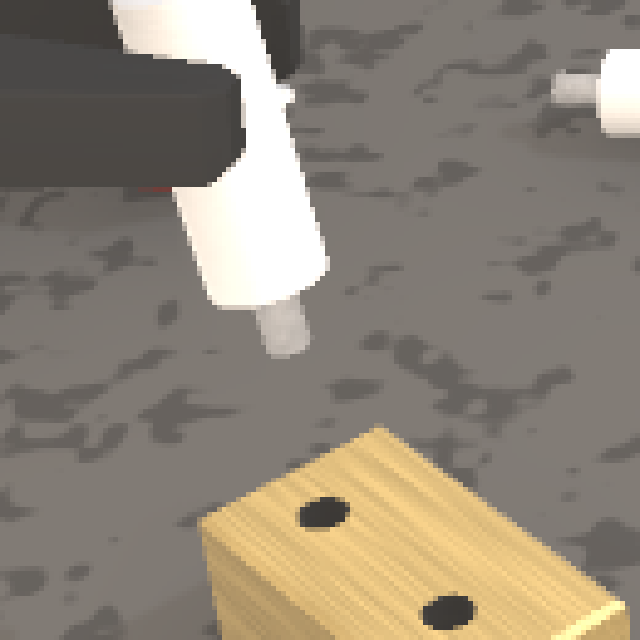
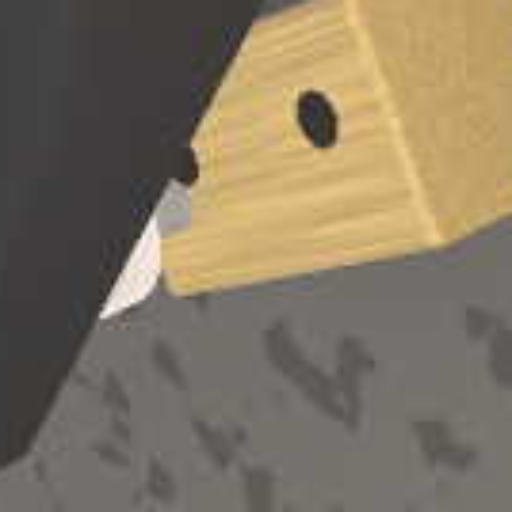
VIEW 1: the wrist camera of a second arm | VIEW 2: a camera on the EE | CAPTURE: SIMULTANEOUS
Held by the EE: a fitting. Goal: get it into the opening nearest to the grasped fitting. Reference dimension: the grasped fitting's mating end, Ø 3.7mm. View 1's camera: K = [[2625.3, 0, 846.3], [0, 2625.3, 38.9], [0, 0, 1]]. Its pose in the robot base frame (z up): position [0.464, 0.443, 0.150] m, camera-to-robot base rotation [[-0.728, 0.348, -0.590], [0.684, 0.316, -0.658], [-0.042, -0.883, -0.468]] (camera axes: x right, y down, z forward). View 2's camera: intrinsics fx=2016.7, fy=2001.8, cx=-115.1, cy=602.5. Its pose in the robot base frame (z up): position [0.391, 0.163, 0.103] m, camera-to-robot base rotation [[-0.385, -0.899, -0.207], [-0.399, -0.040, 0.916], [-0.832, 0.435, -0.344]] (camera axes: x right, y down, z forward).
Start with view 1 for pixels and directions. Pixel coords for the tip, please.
(289, 346)
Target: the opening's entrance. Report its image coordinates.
(323, 513)
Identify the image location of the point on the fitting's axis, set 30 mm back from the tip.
(184, 10)
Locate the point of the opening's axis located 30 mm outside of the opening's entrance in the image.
(270, 206)
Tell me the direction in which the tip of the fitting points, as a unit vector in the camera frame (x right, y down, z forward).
[0.19, 0.91, 0.37]
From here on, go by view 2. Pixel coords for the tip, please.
(173, 205)
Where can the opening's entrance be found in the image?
(317, 119)
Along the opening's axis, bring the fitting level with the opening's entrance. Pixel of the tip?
(344, 125)
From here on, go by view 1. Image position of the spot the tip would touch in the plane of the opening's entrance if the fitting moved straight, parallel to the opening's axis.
(315, 494)
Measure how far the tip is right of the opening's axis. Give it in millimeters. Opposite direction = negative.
-0.4
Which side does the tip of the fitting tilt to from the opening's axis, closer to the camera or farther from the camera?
closer
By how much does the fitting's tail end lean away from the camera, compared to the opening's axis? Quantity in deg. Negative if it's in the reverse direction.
8
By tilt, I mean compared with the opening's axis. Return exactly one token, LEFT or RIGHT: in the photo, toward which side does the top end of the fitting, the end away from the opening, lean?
LEFT
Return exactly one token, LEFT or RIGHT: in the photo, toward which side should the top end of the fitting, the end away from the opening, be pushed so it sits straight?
RIGHT
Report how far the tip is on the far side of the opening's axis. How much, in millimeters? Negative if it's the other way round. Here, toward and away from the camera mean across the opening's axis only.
2.8
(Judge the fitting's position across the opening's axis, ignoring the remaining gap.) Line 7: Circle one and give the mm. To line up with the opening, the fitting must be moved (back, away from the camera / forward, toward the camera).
Forward, toward the camera, 2.8 mm
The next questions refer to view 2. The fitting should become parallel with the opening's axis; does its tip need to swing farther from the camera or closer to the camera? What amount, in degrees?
closer, 10°
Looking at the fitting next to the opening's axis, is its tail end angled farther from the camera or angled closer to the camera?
closer
